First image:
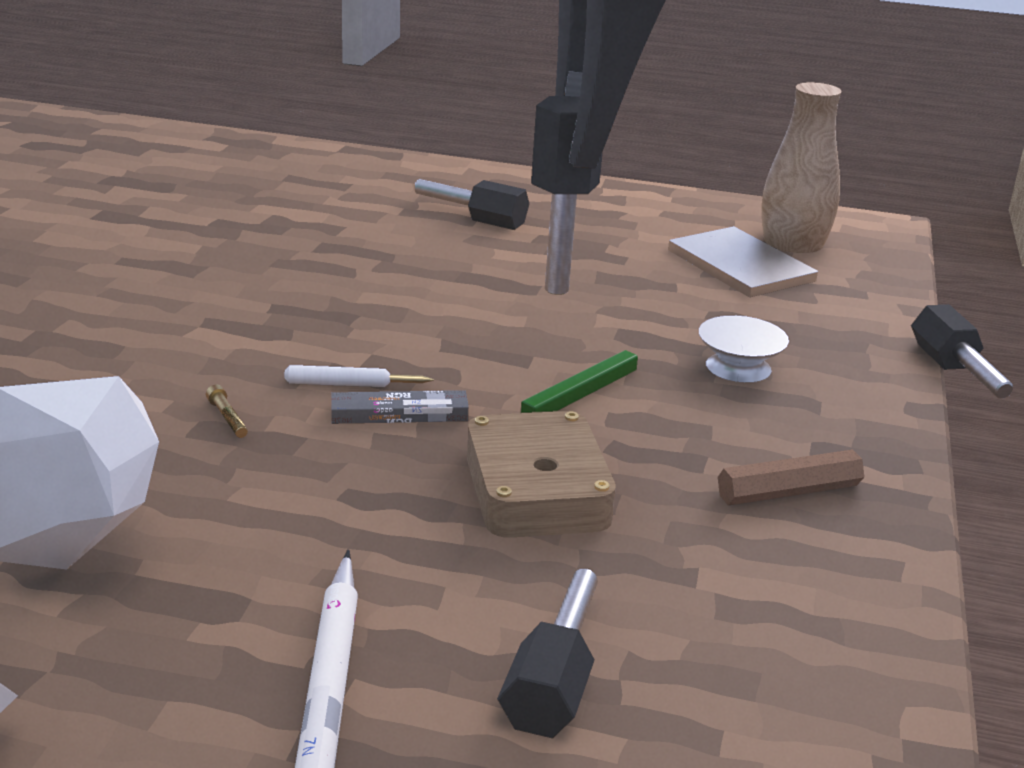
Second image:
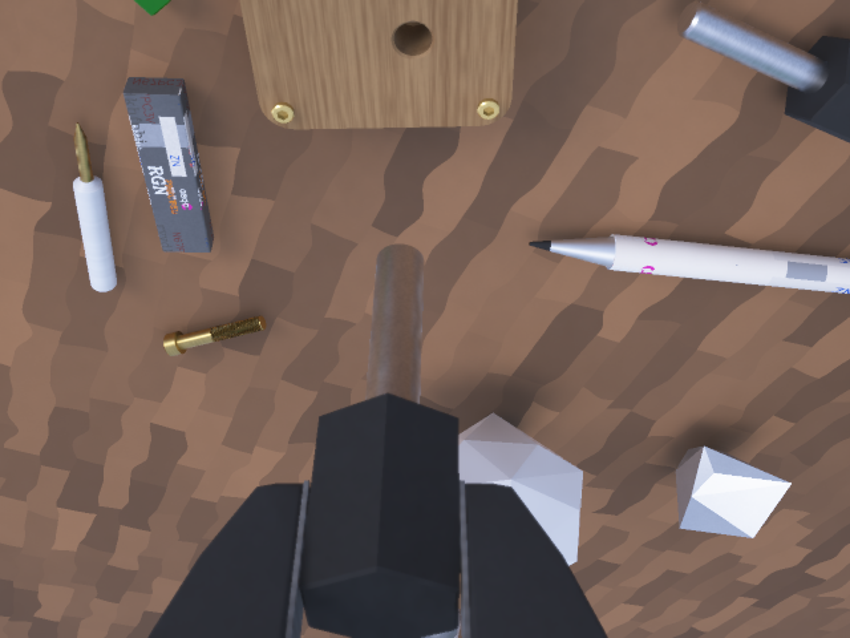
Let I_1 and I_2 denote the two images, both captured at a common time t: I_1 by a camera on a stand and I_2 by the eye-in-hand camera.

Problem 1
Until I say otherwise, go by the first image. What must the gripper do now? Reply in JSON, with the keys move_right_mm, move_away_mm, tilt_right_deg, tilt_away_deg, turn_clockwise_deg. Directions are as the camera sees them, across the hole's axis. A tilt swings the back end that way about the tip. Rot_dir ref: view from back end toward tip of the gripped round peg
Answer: {"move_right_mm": 0.5, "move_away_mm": -1.6, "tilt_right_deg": -1, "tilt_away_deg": -1, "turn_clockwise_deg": 0}
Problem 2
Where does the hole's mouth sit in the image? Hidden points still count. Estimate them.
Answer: (545, 463)
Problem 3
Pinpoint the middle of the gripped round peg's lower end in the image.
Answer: (556, 290)
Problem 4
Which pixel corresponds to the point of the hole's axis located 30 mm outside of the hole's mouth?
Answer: (550, 392)
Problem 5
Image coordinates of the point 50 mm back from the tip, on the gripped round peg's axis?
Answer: (568, 149)
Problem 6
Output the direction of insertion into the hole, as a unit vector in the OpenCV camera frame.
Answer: [-0.05, 0.88, 0.48]
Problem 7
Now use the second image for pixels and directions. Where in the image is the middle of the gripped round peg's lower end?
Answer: (400, 258)
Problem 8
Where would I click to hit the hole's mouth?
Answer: (413, 40)
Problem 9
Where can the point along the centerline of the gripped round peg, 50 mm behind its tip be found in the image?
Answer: (386, 509)
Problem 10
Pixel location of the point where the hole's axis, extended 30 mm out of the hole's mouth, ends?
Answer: (412, 122)
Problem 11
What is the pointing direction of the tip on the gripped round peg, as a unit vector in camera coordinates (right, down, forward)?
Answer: [0.02, -0.74, 0.67]
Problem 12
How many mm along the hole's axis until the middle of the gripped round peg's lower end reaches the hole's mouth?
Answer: 69 mm
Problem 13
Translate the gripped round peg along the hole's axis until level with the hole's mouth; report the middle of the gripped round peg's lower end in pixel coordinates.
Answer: (405, 40)
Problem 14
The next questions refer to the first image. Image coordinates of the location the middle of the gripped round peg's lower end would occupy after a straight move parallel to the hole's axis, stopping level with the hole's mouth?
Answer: (544, 461)
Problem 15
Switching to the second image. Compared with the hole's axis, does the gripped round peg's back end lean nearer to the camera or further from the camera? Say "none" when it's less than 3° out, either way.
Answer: none
